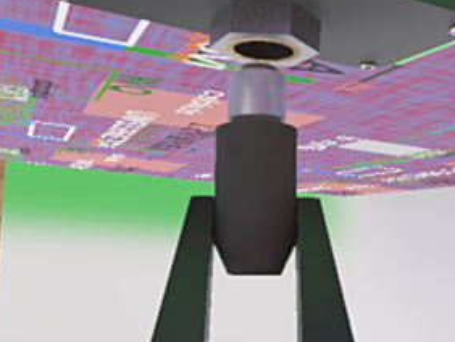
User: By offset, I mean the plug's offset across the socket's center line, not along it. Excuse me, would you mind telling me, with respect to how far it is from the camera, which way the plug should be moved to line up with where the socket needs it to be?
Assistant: Nearer the camera

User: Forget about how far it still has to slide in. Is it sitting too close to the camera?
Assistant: No

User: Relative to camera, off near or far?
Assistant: Far

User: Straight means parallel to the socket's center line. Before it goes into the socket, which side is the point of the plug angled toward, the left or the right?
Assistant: It's angled toward the left.

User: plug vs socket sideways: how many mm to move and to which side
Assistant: 1.1 mm, right

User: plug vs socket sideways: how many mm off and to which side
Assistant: 1.1 mm, left
